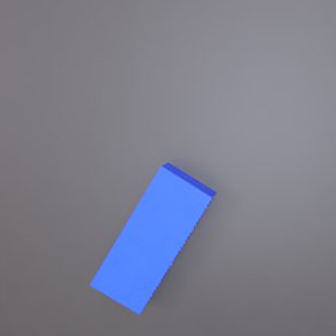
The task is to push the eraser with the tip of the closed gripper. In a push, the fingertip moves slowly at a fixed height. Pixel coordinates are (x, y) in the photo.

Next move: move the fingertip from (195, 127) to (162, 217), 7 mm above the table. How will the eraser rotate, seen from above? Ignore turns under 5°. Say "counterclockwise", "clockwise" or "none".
none
